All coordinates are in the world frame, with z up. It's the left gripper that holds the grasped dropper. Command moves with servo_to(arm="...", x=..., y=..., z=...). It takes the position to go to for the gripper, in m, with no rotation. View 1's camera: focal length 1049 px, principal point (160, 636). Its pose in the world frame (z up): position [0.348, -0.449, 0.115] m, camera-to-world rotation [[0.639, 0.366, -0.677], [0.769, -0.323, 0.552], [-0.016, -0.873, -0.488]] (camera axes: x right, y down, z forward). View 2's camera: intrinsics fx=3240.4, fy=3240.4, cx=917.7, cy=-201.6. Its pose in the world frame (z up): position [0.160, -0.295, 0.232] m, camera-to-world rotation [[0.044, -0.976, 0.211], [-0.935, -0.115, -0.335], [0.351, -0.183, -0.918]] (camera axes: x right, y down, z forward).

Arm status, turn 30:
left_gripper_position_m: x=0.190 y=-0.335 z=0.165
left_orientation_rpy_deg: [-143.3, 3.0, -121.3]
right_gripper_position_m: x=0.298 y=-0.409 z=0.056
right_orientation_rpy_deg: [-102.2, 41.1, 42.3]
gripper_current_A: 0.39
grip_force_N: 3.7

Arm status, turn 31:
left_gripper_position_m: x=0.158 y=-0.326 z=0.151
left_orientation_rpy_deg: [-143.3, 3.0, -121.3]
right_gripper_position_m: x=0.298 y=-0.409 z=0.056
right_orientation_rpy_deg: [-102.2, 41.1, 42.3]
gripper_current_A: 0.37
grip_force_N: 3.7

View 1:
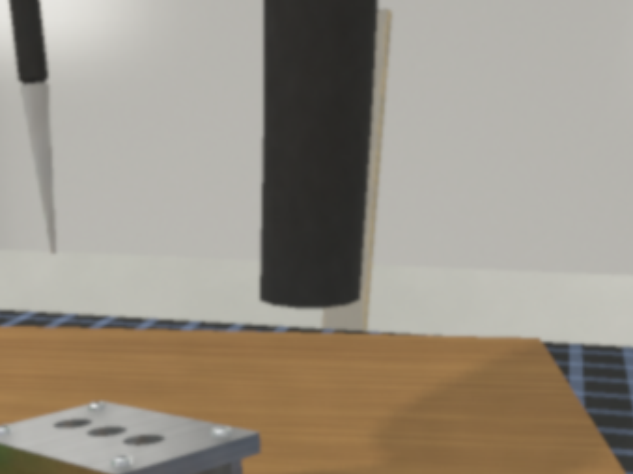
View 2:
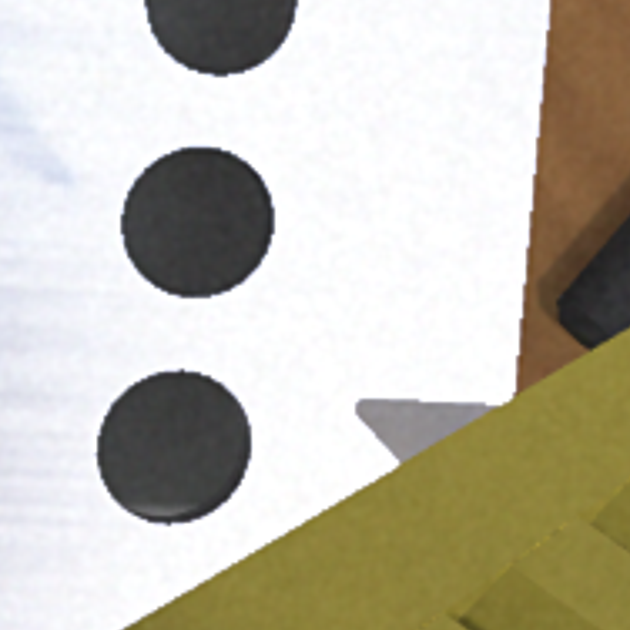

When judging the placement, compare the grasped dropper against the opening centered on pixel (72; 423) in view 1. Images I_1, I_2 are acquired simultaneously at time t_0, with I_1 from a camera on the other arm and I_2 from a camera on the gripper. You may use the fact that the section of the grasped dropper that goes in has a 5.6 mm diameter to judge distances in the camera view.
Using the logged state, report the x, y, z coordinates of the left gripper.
x=0.158 y=-0.326 z=0.151

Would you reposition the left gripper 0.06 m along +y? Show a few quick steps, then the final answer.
Now at x=0.158 y=-0.326 z=0.151
Move by x=0.000 y=0.060 z=0.000
x: 0.158 + 0.000 = 0.158
y: -0.326 + 0.060 = -0.266
z: 0.151 + 0.000 = 0.151
Final answer: servo_to(arm="left", x=0.158, y=-0.266, z=0.151)
